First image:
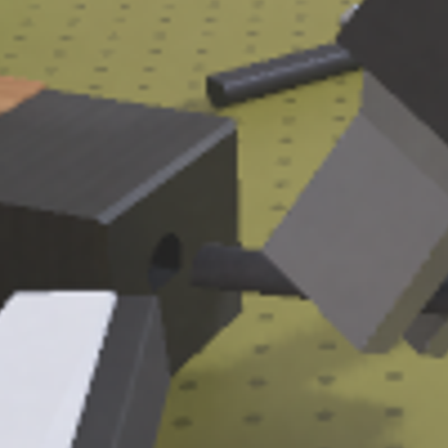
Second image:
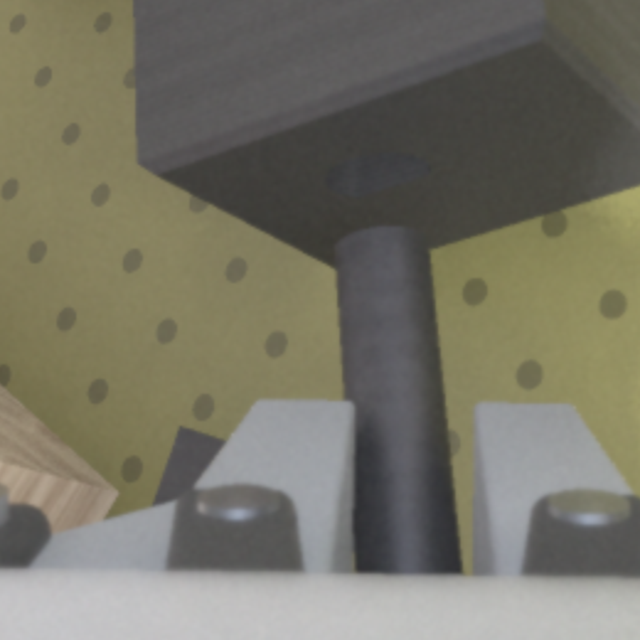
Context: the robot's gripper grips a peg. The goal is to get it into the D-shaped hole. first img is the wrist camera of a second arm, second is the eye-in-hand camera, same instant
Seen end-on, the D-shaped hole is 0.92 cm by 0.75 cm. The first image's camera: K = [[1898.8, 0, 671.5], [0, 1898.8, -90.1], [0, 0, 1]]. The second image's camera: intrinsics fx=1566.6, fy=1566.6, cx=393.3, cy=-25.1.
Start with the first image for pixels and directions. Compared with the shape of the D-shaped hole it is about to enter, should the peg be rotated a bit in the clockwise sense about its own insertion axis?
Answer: No
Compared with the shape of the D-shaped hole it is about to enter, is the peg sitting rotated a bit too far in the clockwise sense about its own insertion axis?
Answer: Yes
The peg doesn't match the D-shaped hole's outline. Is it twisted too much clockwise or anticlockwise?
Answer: clockwise
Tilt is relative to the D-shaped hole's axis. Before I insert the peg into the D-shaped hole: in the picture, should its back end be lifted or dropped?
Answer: Dropped
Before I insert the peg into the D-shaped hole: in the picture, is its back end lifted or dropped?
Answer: Lifted
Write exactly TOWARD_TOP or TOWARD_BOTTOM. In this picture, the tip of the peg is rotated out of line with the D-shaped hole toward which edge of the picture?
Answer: TOWARD_BOTTOM
